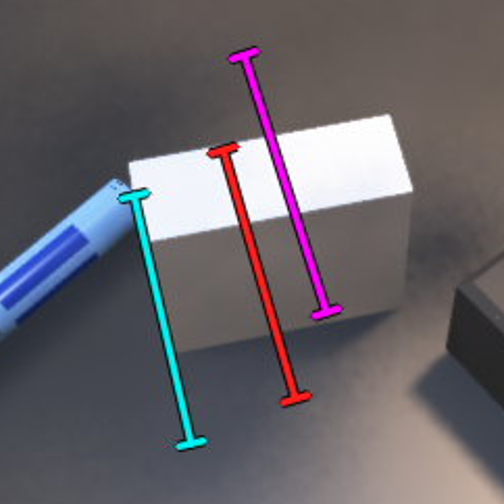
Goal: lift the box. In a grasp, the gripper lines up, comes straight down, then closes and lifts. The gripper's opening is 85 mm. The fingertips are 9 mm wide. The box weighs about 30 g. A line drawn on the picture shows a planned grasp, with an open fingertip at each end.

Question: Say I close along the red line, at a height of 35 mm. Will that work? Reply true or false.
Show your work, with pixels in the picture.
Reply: Open fingertips: (223, 150) and (295, 398)
Way in: clear.
The fingers overlap it by 30 mm from their tips.
Width at the pads: 27 mm
Once gripped, the pads press on it head-on.
Weight: about 30 g
Center of mass: (276, 241), 8 mm horizontally from the middle of where it's gripped
The pads can hold that.
Answer: true
